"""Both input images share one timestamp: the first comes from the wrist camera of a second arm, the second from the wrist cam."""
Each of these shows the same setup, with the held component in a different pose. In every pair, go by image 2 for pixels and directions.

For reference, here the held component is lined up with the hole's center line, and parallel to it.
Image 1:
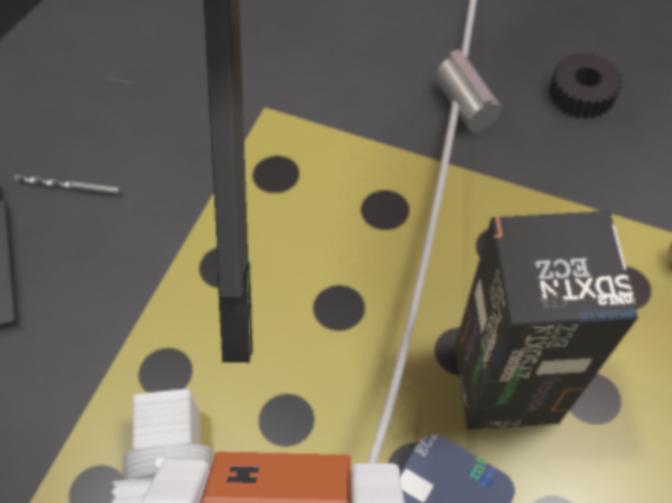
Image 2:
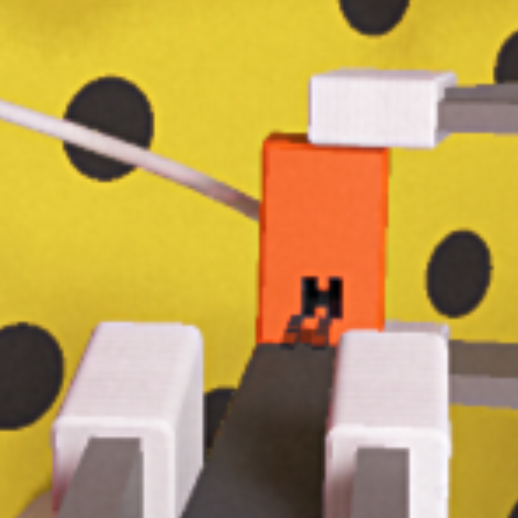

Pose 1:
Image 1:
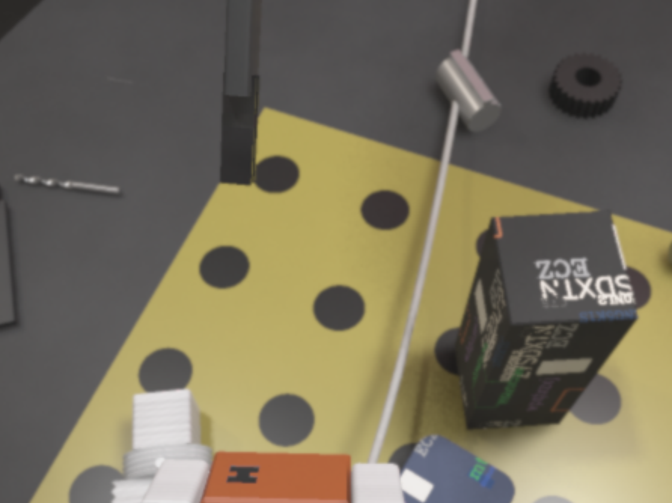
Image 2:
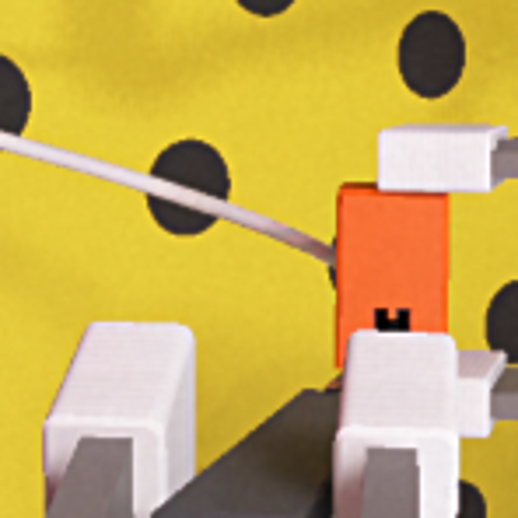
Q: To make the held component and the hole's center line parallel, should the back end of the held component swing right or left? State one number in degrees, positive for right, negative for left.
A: 3

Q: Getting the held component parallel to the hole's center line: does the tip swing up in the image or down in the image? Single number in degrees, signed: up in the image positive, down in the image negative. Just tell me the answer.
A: 4

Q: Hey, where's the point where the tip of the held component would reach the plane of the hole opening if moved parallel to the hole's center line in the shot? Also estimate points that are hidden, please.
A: (385, 319)

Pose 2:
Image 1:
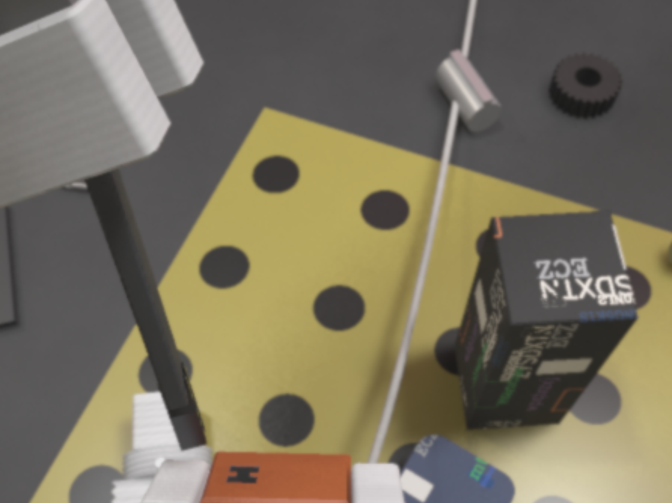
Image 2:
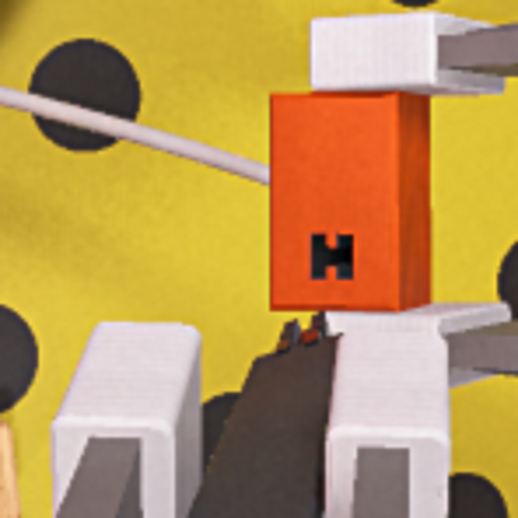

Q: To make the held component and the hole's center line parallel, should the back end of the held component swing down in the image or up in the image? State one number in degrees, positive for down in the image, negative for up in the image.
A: -10

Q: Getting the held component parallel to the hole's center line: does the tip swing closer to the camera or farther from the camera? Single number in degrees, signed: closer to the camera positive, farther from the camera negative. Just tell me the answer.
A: 15

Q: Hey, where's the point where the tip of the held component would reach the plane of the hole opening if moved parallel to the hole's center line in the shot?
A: (331, 330)
